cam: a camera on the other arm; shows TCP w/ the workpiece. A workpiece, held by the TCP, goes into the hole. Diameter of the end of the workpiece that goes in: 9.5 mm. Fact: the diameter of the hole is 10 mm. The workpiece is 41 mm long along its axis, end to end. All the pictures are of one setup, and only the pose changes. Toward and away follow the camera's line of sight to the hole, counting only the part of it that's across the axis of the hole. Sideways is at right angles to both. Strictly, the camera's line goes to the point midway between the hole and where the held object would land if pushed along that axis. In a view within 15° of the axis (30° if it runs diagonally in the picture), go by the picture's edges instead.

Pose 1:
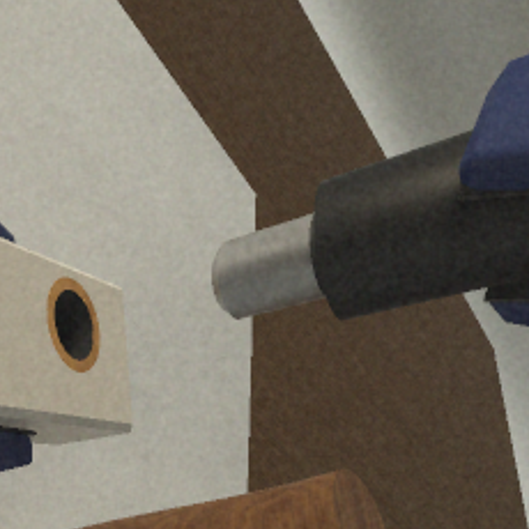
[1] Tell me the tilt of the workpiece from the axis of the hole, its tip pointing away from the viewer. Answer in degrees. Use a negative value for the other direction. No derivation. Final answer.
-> 0
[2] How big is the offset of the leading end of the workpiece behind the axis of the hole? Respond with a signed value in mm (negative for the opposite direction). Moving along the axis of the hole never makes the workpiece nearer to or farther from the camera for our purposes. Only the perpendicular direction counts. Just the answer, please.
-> 0
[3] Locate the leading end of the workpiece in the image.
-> (222, 283)

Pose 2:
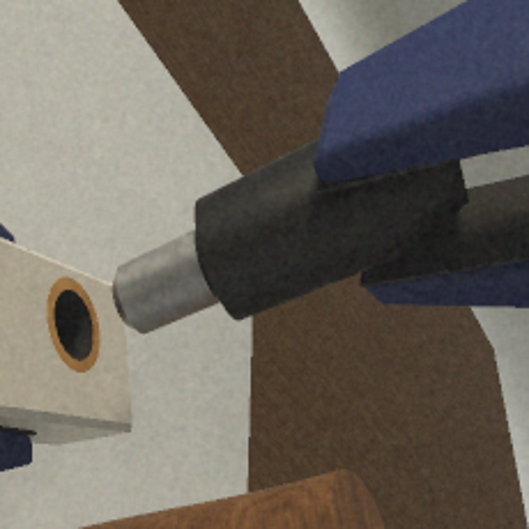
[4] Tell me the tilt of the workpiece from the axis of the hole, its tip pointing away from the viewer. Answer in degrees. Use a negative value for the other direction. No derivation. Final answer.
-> -7
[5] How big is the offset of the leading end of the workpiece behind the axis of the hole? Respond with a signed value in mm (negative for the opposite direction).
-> -1
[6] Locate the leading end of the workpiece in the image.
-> (124, 303)

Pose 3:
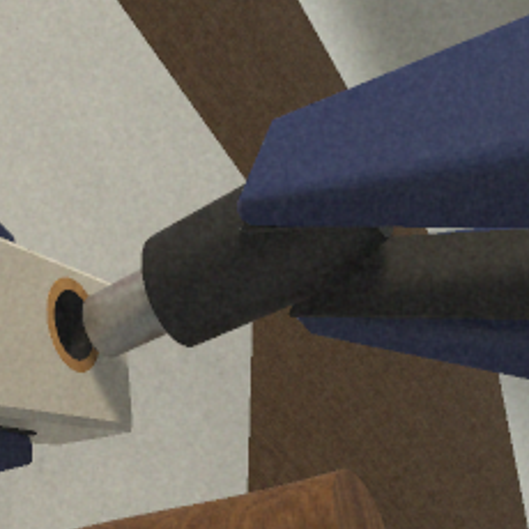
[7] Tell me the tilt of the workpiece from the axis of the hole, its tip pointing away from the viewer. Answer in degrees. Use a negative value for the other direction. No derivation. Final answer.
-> +2
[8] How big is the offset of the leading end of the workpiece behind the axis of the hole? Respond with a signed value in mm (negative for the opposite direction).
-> +4
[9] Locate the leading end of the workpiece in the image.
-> (95, 330)

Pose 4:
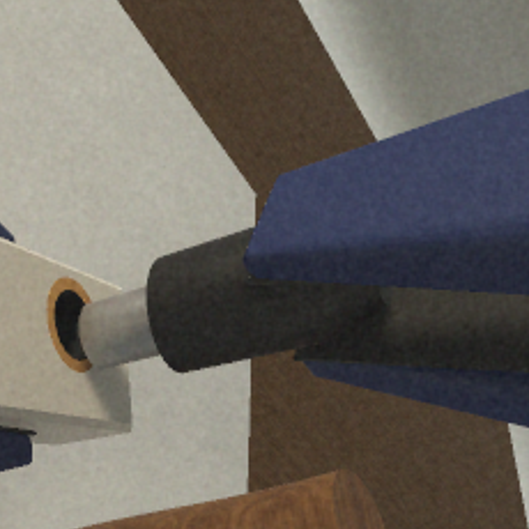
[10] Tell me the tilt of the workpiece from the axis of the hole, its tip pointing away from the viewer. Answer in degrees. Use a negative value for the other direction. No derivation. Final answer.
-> 0
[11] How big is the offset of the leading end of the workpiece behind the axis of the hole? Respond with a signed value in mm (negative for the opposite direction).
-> +2
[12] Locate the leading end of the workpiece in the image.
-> (89, 338)

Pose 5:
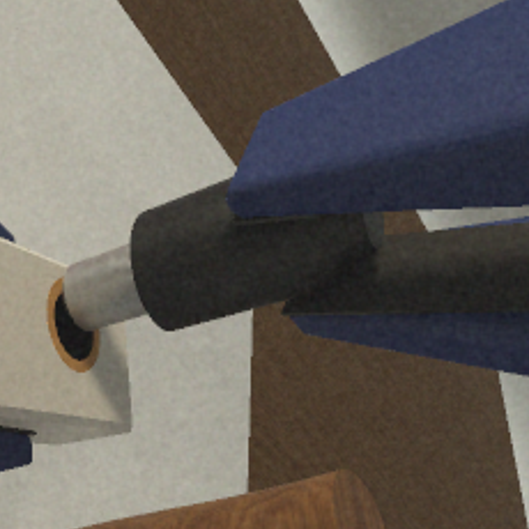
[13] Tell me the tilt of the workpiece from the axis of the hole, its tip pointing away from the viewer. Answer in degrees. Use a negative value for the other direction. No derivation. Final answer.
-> 0
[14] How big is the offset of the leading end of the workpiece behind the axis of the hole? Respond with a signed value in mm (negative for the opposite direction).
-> +2
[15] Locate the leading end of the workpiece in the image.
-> (75, 300)

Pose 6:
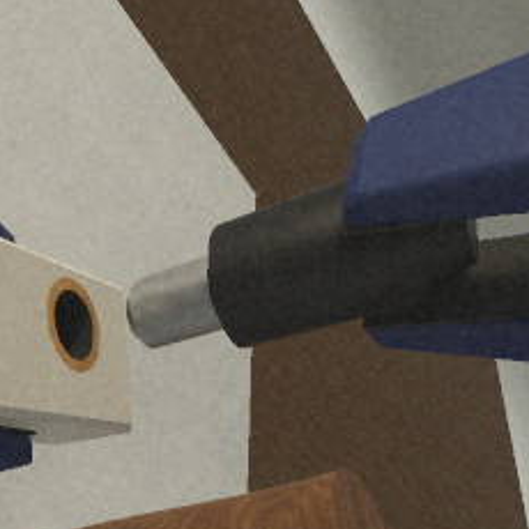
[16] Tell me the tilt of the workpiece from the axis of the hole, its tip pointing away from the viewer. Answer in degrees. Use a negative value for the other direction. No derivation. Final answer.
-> -1
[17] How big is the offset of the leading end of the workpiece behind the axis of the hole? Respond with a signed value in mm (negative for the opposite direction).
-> +1
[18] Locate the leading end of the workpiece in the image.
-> (138, 317)

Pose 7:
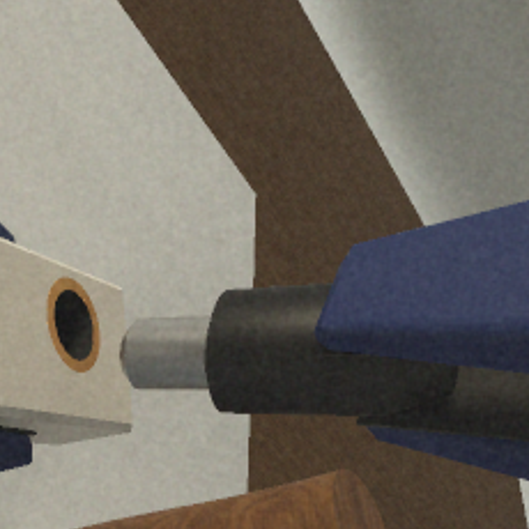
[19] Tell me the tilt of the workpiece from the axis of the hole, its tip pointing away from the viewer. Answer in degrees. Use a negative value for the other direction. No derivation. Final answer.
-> -2
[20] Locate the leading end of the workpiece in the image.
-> (130, 354)

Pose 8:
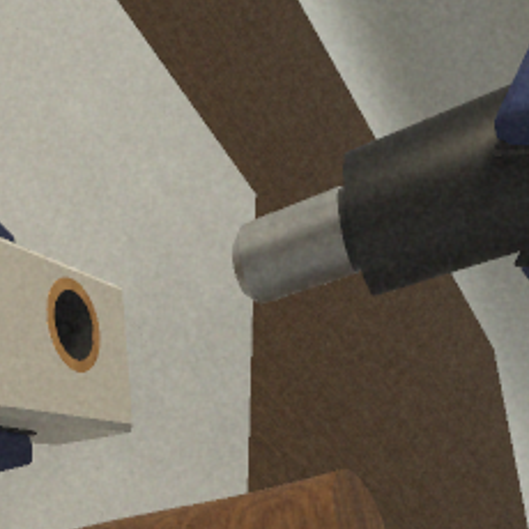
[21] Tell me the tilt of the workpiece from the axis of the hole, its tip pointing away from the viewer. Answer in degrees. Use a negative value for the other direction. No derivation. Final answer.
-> -4
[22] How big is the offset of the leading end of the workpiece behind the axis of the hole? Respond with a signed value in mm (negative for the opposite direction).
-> -2
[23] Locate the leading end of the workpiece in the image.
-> (242, 268)
